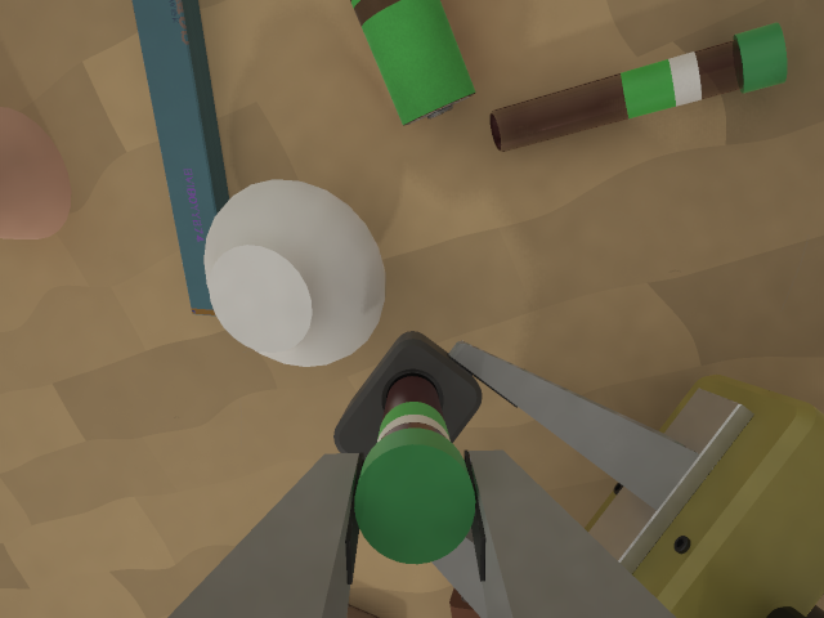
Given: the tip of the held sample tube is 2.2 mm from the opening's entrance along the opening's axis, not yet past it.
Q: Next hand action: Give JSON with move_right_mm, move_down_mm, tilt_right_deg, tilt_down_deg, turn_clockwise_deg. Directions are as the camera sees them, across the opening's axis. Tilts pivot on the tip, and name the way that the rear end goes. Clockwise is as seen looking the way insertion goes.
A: {"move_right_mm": 0.0, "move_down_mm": 0.0, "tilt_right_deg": 0, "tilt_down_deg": 0, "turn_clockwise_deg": 0}
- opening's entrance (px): x=412, y=399
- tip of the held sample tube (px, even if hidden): x=412, y=401
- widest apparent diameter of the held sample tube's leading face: 46 px
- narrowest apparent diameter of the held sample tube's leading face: 46 px
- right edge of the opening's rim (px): x=439, y=399
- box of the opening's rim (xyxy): [386, 373, 439, 426]
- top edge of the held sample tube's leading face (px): x=412, y=378
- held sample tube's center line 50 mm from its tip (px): x=413, y=445
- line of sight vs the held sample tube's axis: 10°
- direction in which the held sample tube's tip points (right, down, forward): [-0.01, -0.03, 1.00]
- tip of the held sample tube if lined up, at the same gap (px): x=412, y=401
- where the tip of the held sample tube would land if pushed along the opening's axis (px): x=412, y=400
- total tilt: 0°
